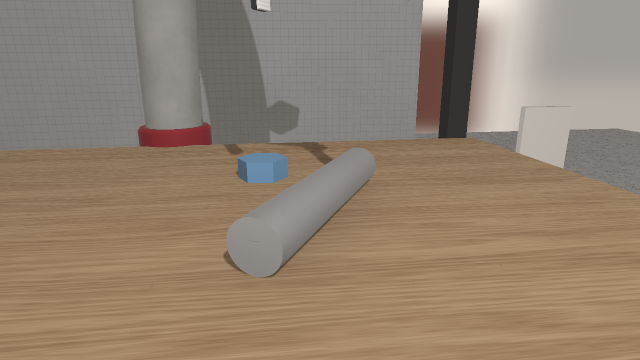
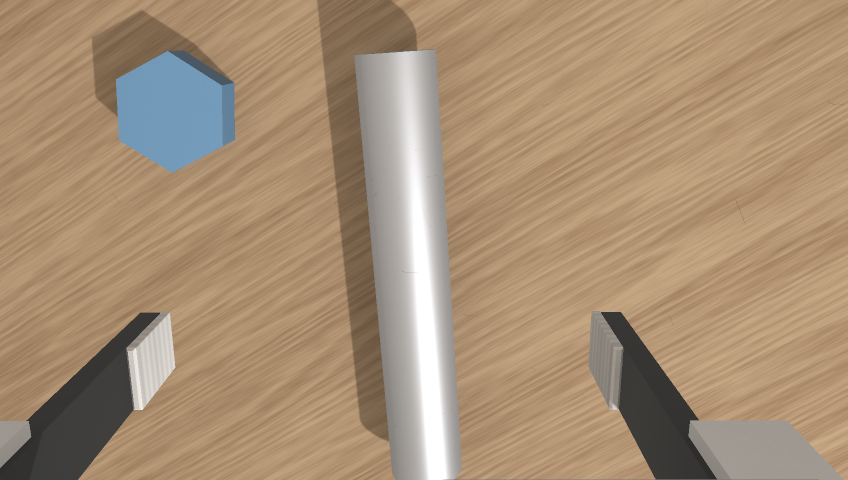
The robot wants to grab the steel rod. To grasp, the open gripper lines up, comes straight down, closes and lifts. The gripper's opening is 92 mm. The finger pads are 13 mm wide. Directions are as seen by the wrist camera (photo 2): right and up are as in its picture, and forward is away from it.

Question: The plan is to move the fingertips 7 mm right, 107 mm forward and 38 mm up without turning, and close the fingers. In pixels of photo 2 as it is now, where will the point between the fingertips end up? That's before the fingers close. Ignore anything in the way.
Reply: [416, 195]

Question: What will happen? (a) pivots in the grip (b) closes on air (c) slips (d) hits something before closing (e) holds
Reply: a
